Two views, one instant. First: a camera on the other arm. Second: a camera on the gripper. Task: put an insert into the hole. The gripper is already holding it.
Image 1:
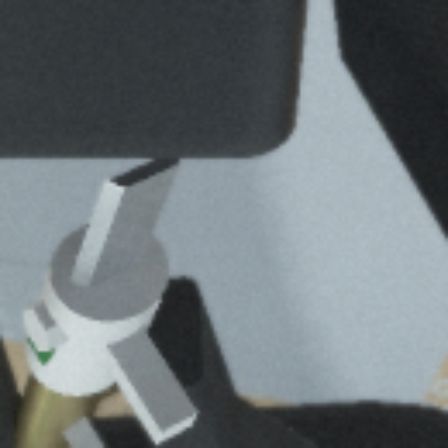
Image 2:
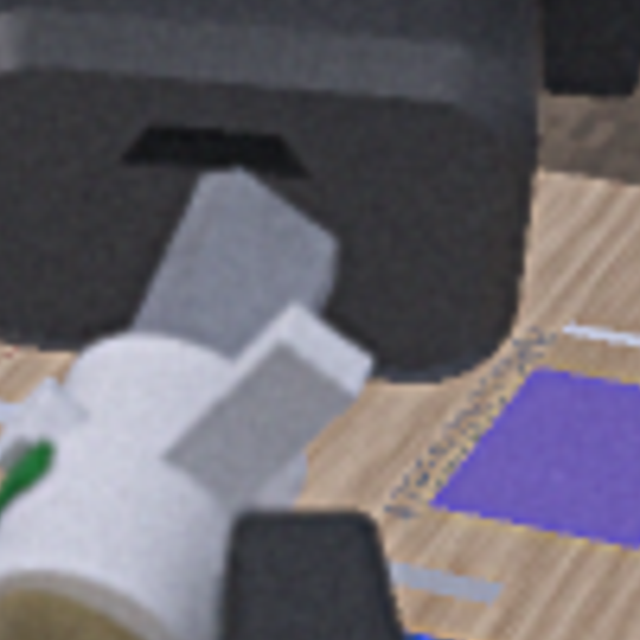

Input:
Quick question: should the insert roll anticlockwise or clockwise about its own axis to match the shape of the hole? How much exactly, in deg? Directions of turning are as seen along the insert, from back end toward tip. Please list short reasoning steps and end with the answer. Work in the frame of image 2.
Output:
Across its tip, its midline runs from (216,166) to (343,259)
Matched to the hole, that would run from (202,198) to (357,227)
So it's rolled about 33° clockwise
Final answer: 33 deg anticlockwise
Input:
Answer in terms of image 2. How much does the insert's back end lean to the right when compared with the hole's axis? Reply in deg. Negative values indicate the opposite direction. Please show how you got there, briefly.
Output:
Tip at (280,212)
20 mm back along its center line: (160,489)
If it were straight, that would be at (249,446)
The difference has a component of 81.7 px to the left
At about 24.09 px/mm, that's 81.7 / 24.09 = 3.4 mm
Its back end leans asin(3.4 / 20) = 10° that way, so its tip points to the right
Final answer: -10
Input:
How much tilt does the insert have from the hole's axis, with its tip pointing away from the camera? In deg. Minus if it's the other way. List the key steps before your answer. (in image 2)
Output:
Tip at (280,212)
20 mm back along its center line: (160,489)
If it were straight, that would be at (249,446)
The difference has a component of 62.7 px further from the camera
At about 20.16 px/mm, that's 62.7 / 20.16 = 3.1 mm
Its back end leans asin(3.1 / 20) = 9° that way, so its tip points nearer to the camera
Final answer: -9
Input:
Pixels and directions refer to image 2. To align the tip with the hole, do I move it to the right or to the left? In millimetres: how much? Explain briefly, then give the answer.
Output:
Tip at (280,212), hole at (214,150)
Gap along the axis ≈ 5.6 mm
Pushed straight in, it lands at (287,155)
Its miss has a component of 72.5 px to the right
Scale that way ≈ 21.27 px/mm
Offset = 72.5 / 21.27 = 3.4 mm
Final answer: 3.4 mm left
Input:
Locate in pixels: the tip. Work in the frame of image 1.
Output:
(148,170)
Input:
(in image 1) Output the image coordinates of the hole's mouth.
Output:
(107,122)
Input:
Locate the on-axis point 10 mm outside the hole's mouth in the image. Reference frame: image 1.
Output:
(106,204)
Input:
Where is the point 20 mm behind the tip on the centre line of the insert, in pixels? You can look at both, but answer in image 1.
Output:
(101,291)
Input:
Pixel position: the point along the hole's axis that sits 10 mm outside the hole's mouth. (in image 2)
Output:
(197,255)
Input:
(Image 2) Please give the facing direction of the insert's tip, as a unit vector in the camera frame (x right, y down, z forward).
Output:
[0.31, -0.64, 0.71]
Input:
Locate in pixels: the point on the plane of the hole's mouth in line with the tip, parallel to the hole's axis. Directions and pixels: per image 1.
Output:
(149,123)
